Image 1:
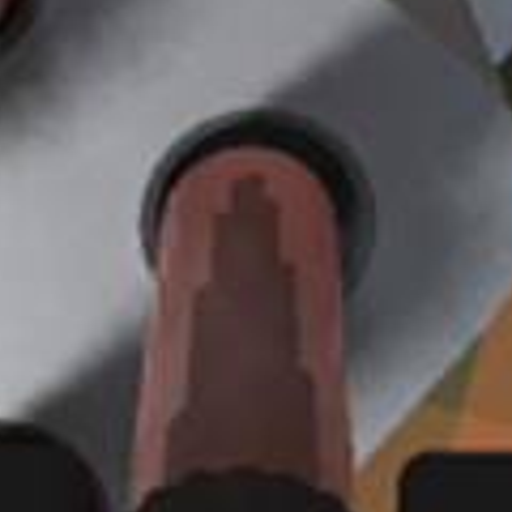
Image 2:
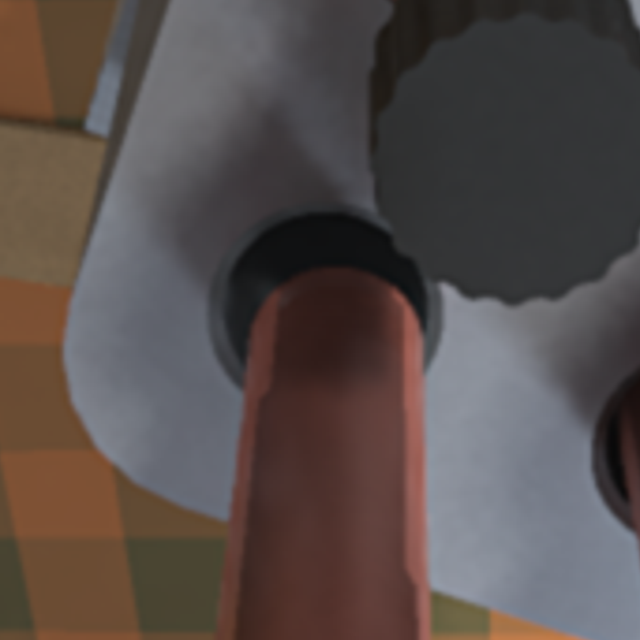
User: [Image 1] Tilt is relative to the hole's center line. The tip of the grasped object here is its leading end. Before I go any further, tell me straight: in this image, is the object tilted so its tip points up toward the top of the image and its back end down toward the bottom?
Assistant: Yes
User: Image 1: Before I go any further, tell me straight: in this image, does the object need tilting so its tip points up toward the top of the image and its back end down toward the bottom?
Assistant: No
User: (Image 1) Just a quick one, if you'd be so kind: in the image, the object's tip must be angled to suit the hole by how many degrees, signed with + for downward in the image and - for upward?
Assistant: +2°
